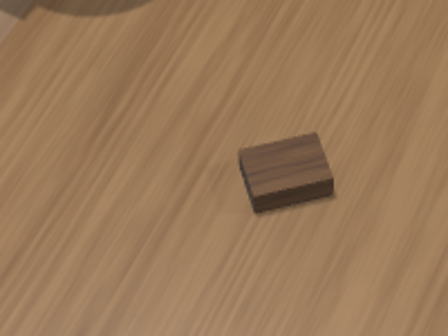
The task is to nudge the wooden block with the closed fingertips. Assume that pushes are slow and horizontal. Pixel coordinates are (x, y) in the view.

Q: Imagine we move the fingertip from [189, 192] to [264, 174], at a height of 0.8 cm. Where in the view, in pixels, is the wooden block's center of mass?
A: [285, 172]

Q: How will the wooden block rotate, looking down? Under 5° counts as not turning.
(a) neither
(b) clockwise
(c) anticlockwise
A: a
